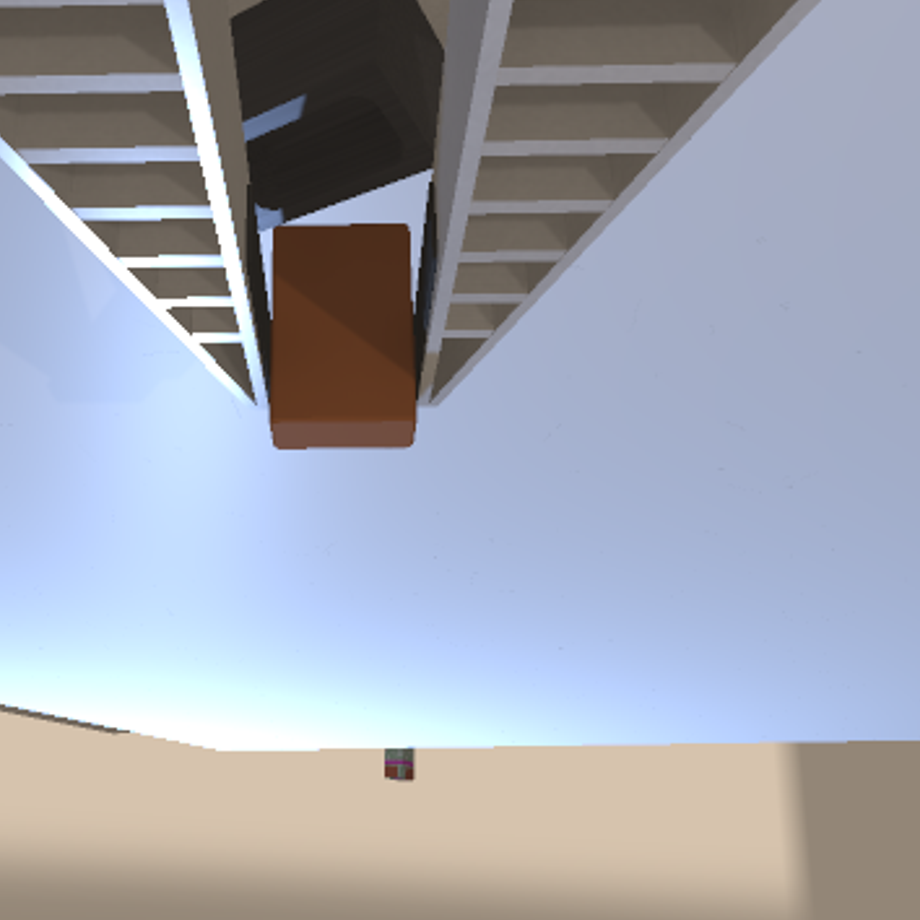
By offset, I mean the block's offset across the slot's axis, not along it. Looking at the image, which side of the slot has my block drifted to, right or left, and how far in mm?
Right, 5.3 mm
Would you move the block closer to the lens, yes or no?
Yes
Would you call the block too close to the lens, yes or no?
No
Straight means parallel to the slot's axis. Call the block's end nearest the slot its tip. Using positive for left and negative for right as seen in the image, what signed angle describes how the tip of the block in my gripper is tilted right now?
3°
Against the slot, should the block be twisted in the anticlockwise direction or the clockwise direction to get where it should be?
anticlockwise
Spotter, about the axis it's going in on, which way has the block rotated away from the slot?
Clockwise
